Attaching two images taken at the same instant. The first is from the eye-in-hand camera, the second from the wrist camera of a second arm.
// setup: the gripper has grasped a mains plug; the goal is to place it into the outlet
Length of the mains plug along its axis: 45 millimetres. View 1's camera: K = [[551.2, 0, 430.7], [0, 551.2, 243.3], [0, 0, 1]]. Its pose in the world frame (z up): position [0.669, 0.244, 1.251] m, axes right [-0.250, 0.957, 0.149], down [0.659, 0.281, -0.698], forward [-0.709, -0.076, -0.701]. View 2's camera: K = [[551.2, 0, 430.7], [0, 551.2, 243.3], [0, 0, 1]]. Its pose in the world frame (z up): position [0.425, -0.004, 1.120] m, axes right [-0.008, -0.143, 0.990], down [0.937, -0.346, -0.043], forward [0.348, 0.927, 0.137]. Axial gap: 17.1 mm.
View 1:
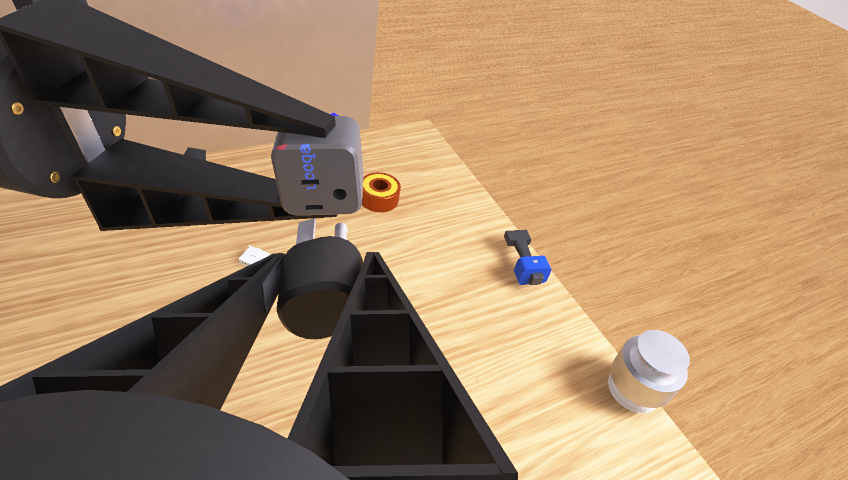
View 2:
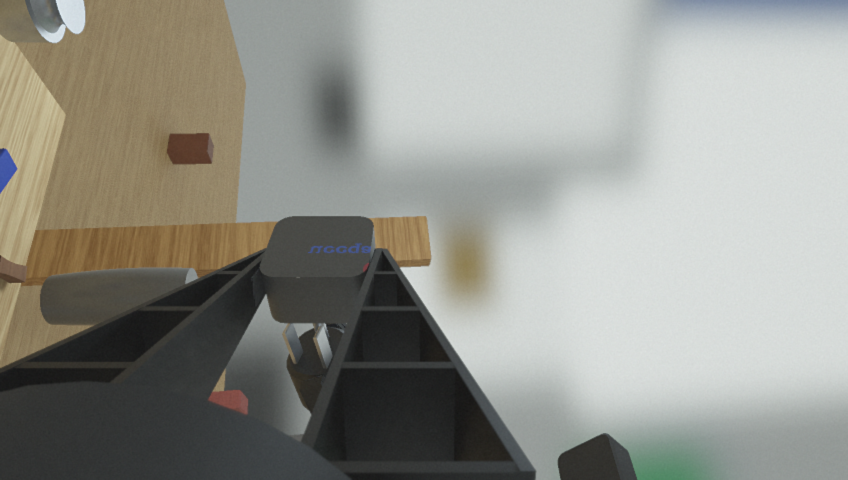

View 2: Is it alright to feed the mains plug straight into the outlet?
No. Tilt the mains plug's rear end 5° to the left, pivoting on its tip. Turn it 14° clockwise, as seen from its rear end. Move the mains plug 0.4 cm to the right and 0.3 cm toward the viewer. Then push it straight in.
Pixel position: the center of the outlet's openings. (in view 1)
(324, 194)
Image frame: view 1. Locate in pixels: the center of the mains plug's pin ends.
(326, 230)
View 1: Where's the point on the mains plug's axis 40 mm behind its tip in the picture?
(321, 303)
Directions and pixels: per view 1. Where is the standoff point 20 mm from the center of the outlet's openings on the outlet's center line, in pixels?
(320, 227)
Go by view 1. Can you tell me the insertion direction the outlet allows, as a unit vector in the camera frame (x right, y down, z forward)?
[-0.06, -0.68, 0.73]
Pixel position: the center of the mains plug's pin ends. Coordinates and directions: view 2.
(307, 319)
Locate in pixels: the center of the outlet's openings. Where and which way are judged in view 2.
(312, 288)
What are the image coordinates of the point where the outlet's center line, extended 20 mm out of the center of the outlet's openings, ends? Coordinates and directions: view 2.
(319, 327)
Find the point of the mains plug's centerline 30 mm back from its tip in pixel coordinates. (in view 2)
(324, 366)
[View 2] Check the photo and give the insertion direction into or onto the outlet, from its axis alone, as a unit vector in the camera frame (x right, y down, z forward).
[0.00, -0.79, -0.62]
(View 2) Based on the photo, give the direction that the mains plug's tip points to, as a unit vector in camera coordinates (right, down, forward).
[-0.08, -0.75, -0.66]
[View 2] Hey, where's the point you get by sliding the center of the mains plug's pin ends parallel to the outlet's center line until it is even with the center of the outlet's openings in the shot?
(301, 285)
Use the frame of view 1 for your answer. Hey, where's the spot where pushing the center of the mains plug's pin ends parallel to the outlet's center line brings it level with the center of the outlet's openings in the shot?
(329, 202)
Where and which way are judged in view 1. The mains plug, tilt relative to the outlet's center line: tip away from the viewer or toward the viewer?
away
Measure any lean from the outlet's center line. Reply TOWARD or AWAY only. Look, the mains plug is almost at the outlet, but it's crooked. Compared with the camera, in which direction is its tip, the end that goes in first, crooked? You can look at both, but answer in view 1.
AWAY
